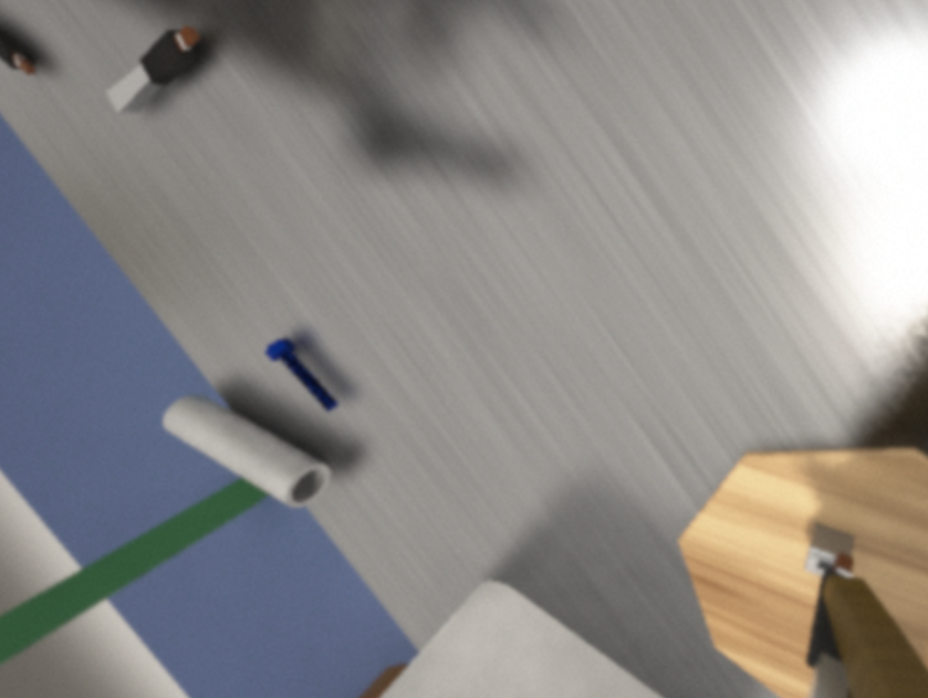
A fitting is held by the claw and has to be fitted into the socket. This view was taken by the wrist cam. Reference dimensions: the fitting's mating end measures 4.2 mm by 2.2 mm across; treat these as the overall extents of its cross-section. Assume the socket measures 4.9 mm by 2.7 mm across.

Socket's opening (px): (826, 567)
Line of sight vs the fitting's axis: 41°
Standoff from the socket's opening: 1.0 mm
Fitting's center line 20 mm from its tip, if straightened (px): (833, 633)
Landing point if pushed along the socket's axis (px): (846, 555)
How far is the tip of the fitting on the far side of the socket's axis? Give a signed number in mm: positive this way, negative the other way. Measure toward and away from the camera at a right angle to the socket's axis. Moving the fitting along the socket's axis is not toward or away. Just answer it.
-5.4
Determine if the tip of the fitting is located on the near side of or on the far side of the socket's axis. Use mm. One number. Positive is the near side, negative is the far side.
5.4
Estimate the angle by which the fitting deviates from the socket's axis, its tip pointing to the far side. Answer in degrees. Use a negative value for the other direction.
4
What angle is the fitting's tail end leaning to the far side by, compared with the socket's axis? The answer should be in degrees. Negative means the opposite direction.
-4
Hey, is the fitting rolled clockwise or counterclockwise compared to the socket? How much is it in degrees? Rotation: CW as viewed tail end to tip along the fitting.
Can't tell exactly from this view: somewhere between 43° clockwise and 0°. I'd look again from closer, or from another side.
